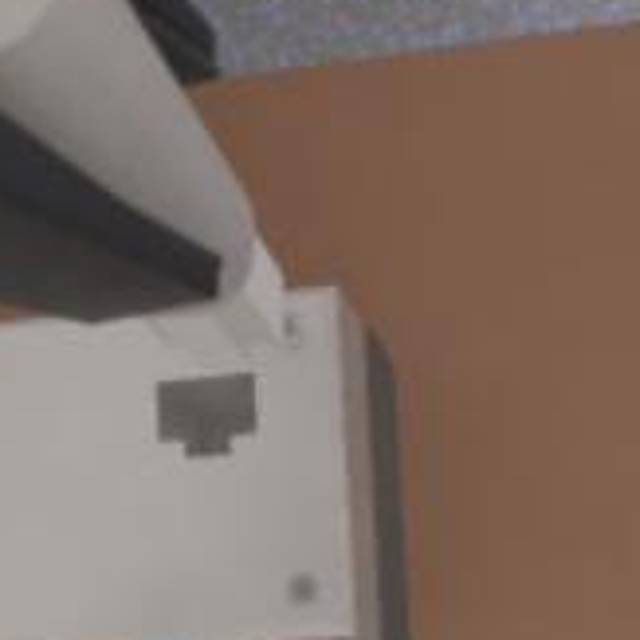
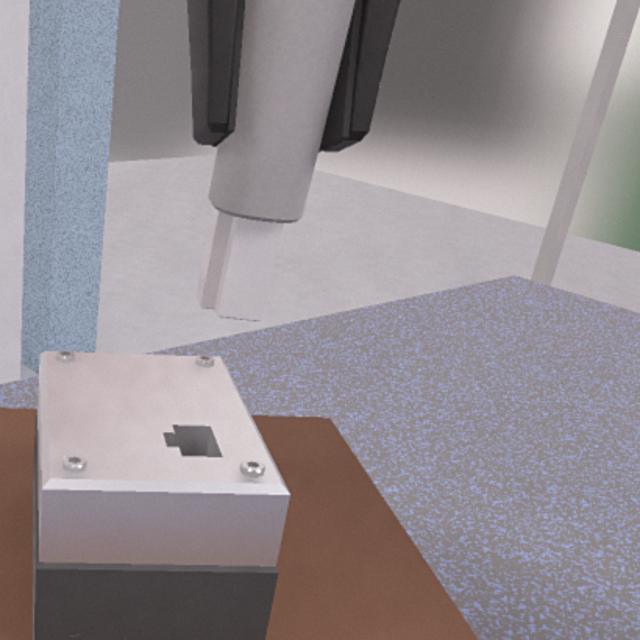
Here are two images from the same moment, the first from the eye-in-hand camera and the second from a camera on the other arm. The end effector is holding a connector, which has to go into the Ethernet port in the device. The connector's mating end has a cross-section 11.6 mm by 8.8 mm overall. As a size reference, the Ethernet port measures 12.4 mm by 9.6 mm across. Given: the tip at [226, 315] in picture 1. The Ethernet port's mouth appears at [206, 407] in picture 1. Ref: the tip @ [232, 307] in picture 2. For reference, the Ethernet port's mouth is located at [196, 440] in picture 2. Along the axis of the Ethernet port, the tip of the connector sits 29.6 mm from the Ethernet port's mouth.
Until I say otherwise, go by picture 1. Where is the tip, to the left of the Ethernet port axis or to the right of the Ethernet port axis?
Right
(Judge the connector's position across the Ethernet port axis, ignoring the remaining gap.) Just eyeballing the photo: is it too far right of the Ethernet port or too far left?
It's too far right.
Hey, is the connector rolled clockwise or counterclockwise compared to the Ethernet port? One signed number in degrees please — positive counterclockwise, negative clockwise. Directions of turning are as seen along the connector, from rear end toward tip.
-2.2
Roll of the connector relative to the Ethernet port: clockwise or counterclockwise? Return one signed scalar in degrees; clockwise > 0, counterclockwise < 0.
+2.2
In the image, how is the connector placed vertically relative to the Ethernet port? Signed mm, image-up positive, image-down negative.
+1 mm
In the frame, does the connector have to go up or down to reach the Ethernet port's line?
It has to go down in the frame.
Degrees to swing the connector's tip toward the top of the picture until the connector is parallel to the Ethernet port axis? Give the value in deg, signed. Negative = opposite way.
+4.0
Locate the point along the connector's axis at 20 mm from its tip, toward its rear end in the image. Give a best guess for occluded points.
[154, 222]
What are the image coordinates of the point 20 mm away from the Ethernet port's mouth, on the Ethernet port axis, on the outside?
[146, 357]
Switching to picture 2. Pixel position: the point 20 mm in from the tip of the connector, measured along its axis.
[261, 175]
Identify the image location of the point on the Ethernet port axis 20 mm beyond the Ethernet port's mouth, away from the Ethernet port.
[210, 337]
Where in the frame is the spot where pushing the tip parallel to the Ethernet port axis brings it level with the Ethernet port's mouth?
[208, 472]
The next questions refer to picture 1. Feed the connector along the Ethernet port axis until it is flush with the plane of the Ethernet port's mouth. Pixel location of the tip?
[302, 397]
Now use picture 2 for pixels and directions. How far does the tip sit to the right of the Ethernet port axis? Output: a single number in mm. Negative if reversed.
+3
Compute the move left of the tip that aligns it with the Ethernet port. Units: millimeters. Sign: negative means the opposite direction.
+3
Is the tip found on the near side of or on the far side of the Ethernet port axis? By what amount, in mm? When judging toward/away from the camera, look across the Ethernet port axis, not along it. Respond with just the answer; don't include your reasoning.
12 mm to the near side
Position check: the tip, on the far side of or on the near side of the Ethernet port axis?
Near side
